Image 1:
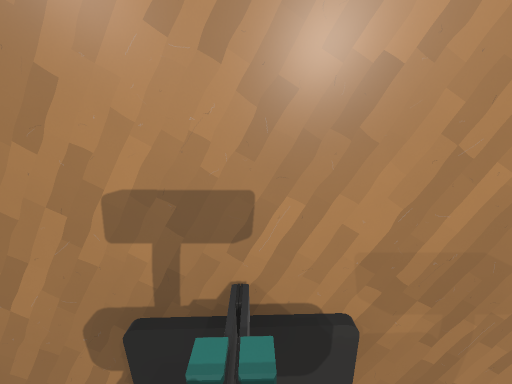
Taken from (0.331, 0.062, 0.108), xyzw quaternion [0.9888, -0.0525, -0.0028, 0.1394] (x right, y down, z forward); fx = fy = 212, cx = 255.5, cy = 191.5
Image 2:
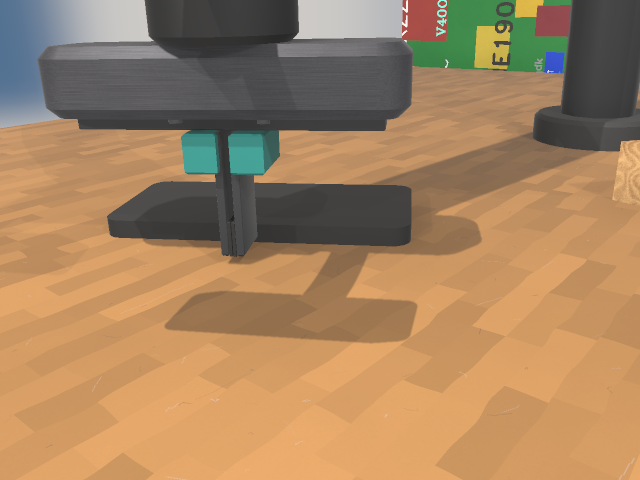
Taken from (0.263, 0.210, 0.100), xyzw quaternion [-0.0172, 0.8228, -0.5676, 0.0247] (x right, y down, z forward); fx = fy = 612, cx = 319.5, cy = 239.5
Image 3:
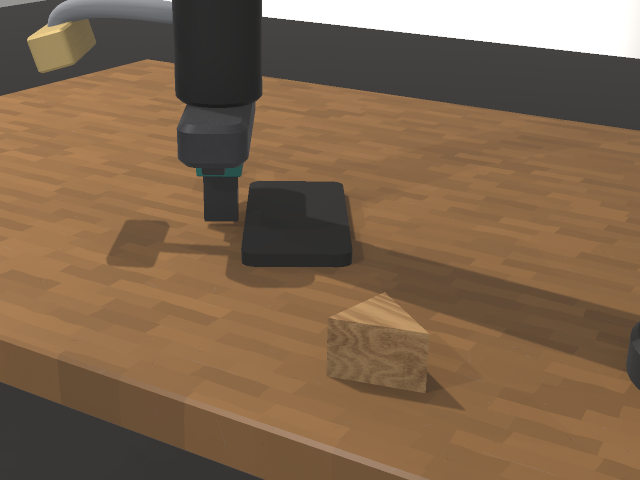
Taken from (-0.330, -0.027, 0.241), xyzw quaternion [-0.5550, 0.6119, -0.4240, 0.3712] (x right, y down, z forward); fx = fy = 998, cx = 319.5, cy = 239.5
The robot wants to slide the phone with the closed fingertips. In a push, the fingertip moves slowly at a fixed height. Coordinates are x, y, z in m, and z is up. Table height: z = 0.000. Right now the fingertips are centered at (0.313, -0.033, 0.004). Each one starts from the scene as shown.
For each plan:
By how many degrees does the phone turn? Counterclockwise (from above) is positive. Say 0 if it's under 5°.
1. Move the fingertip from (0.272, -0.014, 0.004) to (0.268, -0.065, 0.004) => 17
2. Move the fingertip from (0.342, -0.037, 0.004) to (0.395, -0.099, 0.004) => -24
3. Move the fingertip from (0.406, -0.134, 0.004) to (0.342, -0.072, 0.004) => 14
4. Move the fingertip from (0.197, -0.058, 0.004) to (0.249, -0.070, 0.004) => 0
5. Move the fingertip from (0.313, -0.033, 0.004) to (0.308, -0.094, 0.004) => 0
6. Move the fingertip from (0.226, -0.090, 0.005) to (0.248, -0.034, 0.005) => -12
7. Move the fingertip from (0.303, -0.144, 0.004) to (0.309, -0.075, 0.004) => 0
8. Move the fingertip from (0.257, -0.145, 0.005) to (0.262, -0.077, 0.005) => -29
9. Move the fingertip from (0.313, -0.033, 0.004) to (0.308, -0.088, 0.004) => 0
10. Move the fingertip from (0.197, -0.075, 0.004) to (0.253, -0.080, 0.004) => 0
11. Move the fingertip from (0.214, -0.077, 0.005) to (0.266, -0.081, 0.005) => 0
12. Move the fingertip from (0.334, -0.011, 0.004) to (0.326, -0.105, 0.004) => -37
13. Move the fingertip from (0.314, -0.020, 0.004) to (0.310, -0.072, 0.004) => 0
